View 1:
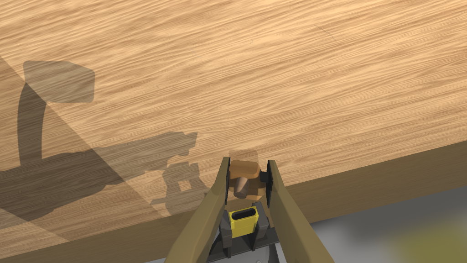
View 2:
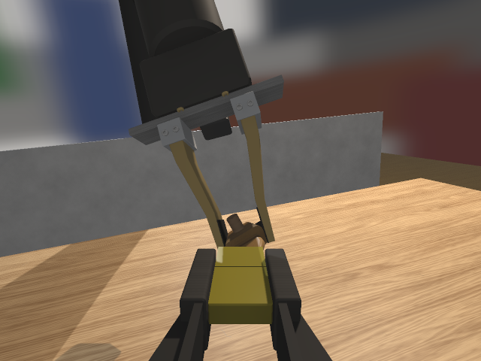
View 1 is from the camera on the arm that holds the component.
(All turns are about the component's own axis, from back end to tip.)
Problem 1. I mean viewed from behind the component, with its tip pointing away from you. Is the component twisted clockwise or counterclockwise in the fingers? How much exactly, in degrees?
10° clockwise
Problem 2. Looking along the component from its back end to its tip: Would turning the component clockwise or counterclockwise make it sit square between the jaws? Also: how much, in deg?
10° counterclockwise
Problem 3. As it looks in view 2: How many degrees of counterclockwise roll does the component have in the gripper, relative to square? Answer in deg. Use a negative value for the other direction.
10
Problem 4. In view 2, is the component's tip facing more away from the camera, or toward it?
toward
